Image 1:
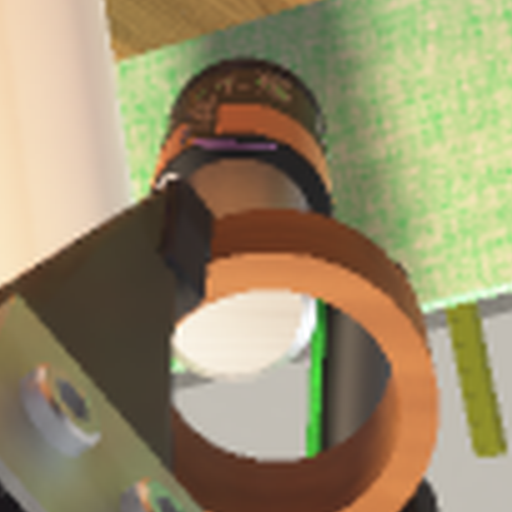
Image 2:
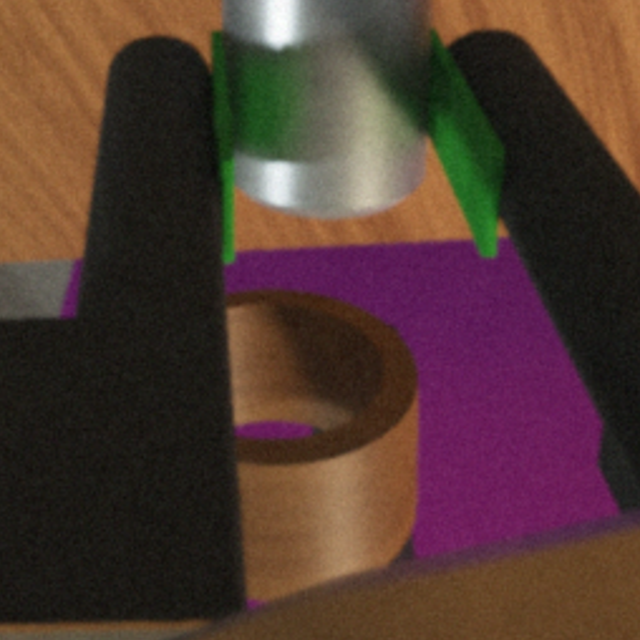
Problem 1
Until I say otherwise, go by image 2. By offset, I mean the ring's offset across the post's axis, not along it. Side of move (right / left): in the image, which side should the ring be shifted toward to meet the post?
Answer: Right
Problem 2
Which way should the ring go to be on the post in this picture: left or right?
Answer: right
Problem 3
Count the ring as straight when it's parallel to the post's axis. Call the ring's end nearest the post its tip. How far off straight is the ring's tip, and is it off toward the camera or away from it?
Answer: 2°, toward the camera
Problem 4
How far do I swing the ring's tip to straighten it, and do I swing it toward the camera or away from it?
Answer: 2°, away from the camera
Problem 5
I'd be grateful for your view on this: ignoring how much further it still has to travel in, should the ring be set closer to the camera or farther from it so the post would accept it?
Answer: closer
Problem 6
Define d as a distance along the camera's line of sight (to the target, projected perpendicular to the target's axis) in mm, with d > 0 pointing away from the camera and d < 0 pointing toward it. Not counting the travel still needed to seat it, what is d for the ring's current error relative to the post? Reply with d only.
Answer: 4.0
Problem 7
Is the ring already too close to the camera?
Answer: No
